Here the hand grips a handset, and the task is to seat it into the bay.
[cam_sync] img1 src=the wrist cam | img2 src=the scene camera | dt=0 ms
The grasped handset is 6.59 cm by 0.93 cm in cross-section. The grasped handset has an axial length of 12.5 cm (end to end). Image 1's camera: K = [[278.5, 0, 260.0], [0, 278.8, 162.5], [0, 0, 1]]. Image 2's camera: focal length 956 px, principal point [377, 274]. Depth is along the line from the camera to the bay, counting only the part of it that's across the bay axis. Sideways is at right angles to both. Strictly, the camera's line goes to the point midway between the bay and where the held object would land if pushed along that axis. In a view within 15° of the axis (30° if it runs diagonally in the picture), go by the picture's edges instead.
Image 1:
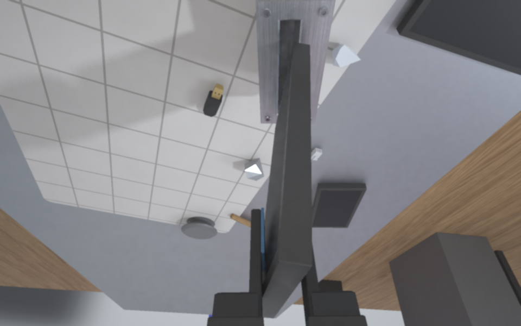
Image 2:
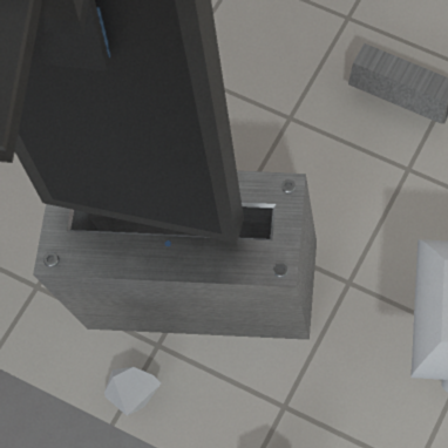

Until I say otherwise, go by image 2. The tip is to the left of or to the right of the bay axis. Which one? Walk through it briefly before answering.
Tip at [143, 211], bay at [171, 217]
Gap along the axis ≈ 8.5 mm
Pushed straight in, it lands at [149, 221]
Its miss has a component of 21.2 px left
Scale that way ≈ 2.98 px/mm
Offset = 21.2 / 2.98 = 7.1 mm
So: left
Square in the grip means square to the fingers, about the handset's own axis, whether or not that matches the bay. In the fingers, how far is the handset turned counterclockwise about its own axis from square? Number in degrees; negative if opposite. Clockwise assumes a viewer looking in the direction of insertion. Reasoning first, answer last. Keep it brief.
Across its tip, its midline runs from [47, 191] to [240, 231]
Square in the fingers, that would run from [43, 205] to [243, 218]
So it's rolled about 9° clockwise
So: -9
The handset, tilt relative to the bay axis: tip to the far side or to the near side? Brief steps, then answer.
If it were straight, the handset would be seen about 27° from end-on
It's seen about 30° from end-on
Its tail end leans 30 - 27 = 3° to the far side, so its tip points to the near side
So: near side
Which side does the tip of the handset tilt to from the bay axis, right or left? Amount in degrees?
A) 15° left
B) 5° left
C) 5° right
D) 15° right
B
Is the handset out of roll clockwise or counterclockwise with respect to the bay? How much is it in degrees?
9° clockwise
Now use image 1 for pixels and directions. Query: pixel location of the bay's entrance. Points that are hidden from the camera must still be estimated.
[287, 74]
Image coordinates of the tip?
[290, 92]
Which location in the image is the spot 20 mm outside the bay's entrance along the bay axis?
[288, 94]
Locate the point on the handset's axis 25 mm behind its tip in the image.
[288, 116]
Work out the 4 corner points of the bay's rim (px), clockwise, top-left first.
[279, 21], [300, 21], [293, 114], [277, 114]
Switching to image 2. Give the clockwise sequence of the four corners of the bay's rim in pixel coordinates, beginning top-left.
[75, 197], [272, 206], [269, 238], [69, 228]
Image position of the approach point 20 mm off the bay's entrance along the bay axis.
[158, 193]
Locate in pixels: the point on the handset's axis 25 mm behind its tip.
[130, 173]
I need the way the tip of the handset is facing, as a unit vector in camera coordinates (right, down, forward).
[-0.06, 0.41, 0.91]
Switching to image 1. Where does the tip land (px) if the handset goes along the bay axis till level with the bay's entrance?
[289, 84]
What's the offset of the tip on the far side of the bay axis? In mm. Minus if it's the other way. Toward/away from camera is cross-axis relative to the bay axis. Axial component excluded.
7.5
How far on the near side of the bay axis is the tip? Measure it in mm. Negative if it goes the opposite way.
-7.5
